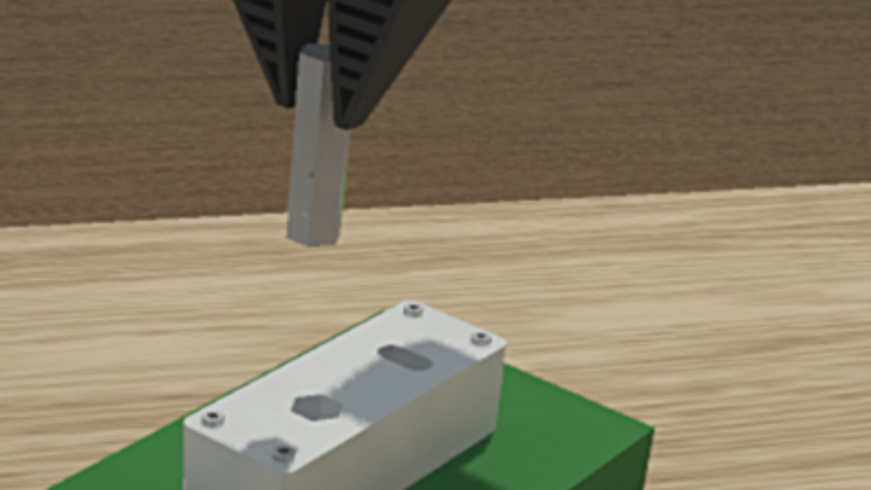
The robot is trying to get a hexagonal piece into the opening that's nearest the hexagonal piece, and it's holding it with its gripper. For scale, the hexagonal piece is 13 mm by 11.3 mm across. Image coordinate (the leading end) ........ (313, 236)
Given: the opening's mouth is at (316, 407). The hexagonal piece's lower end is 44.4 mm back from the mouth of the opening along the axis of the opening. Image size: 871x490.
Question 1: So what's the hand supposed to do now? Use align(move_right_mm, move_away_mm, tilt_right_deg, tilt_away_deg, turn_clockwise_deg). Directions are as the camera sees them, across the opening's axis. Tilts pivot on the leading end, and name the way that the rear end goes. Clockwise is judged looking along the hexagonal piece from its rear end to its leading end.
align(3.2, 0.5, -1, -3, -1)

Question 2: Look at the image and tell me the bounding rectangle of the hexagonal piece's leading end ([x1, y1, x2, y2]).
[286, 225, 340, 247]

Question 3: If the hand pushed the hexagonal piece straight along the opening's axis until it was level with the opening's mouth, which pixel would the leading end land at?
(303, 407)

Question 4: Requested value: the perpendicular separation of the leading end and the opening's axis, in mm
3.2
